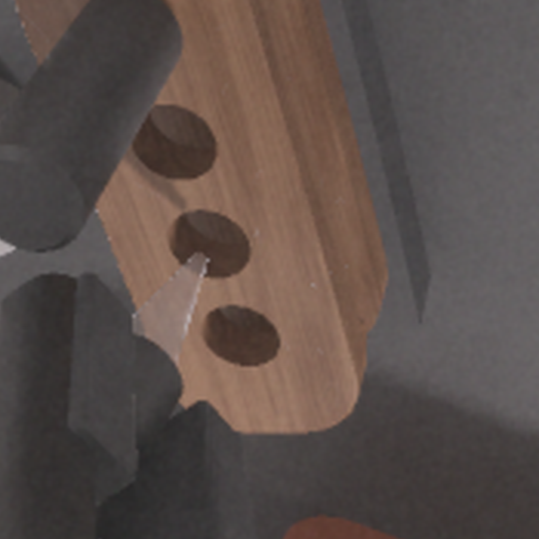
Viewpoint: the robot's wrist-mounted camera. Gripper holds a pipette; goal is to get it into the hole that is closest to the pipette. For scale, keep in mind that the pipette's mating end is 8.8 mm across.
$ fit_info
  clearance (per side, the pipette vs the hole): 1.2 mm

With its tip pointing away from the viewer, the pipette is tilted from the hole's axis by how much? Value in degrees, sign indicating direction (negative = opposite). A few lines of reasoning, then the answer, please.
If it were straight, the pipette would be seen about 42° from end-on
It's seen about 50° from end-on
Its rear end leans 50 - 42 = 8° away from the viewer, so its tip points toward the viewer
So: -8

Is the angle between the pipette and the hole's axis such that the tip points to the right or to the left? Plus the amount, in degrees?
right, 5 deg

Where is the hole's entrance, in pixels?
[208, 244]

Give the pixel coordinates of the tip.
[201, 258]

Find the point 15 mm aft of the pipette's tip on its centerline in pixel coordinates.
[151, 340]

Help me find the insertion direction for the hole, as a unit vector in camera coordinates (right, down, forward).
[0.31, -0.62, 0.72]

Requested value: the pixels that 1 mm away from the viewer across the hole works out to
5.7

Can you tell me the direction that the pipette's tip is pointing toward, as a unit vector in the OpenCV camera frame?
[0.43, -0.66, 0.61]

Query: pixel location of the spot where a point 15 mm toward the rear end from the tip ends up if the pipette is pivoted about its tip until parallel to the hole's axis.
[166, 336]

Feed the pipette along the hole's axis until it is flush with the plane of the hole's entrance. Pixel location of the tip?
[209, 239]
